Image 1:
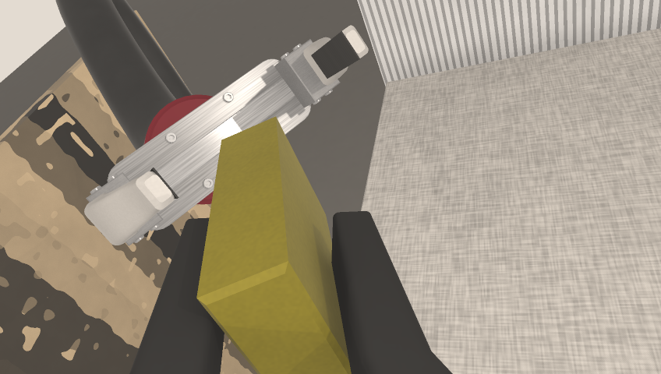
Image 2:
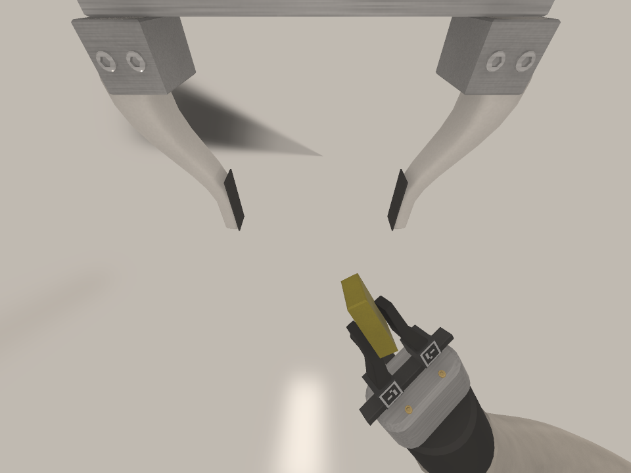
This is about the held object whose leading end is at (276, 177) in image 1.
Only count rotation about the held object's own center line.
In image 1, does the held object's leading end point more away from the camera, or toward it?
Away

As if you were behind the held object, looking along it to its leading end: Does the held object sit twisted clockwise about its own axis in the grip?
No

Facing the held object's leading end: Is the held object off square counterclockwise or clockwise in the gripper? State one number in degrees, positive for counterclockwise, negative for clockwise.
-23.3

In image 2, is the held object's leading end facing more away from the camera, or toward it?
Toward

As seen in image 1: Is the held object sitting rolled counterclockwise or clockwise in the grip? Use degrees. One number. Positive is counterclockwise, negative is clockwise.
+23.3
